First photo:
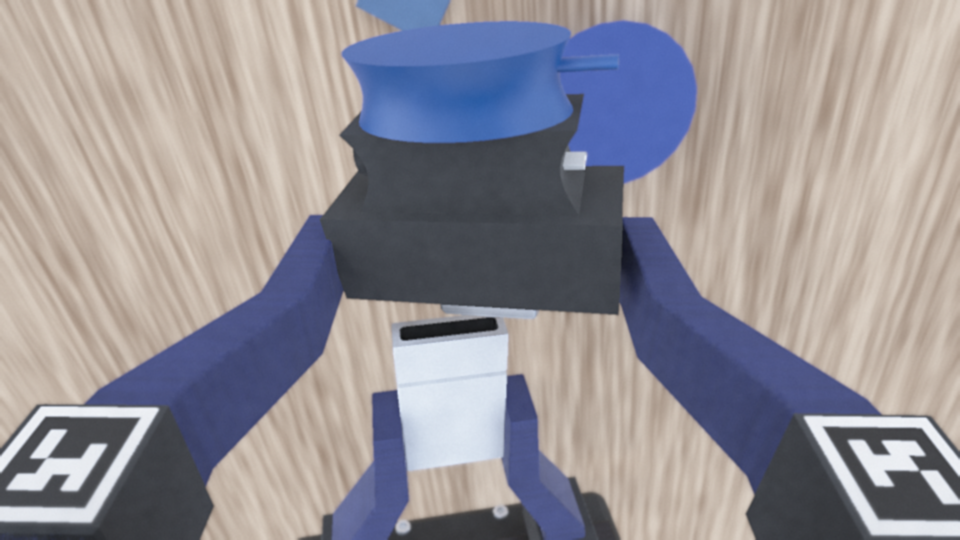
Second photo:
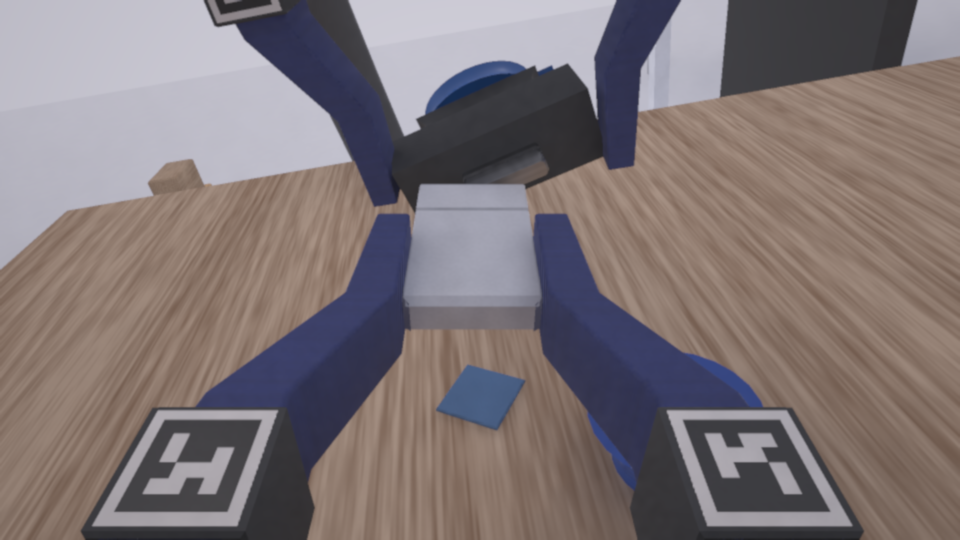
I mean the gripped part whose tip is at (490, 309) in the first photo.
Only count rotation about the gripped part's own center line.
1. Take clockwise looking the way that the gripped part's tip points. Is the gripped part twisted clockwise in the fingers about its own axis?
Yes
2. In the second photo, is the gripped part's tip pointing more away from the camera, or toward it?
Toward
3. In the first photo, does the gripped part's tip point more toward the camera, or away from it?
Away
